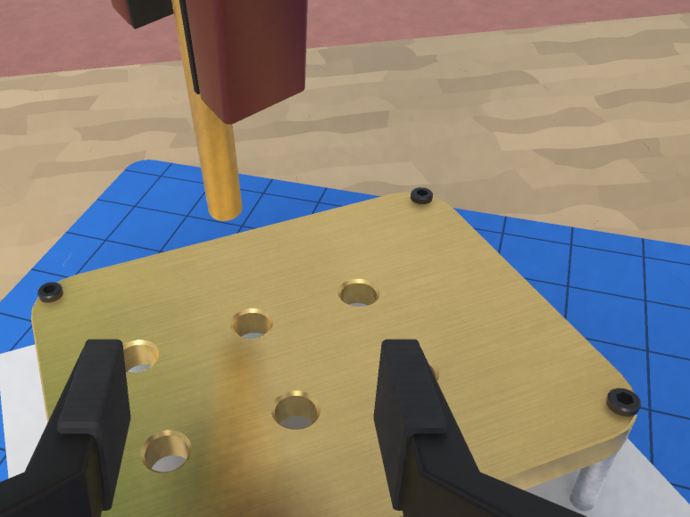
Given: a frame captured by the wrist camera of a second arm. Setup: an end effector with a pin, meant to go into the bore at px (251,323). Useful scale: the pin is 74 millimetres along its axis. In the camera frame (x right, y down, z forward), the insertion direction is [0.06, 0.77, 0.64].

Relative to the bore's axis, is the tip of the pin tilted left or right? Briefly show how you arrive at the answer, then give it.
Tip at (225, 211)
20 mm back along its center line: (215, 143)
If it were straight, that would be at (217, 130)
The difference has a component of 2.9 px left
At about 5.01 px/mm, that's 2.9 / 5.01 = 0.6 mm
Its rear end leans asin(0.6 / 20) = 2° that way, so its tip points right
=> Right

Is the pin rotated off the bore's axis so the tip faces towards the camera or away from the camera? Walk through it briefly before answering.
If it were straight, the pin would be seen about 55° from end-on
It's seen about 43° from end-on
Its rear end leans 55 - 43 = 12° towards the camera, so its tip points away from the camera
=> Away

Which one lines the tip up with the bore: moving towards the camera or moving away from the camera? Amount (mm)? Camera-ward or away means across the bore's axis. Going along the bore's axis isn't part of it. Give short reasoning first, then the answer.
Tip at (225, 211), bore at (251, 323)
Gap along the axis ≈ 21.3 mm
Pushed straight in, it lands at (233, 284)
Its miss has a component of 40.4 px away from the camera
Scale that way ≈ 2.92 px/mm
Offset = 40.4 / 2.92 = 13.8 mm
=> 13.8 mm towards

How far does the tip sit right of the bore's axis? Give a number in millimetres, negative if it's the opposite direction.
-3.4
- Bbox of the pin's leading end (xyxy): [213, 202, 238, 220]
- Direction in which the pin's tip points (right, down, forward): [0.07, 0.62, 0.78]
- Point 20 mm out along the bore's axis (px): (245, 253)
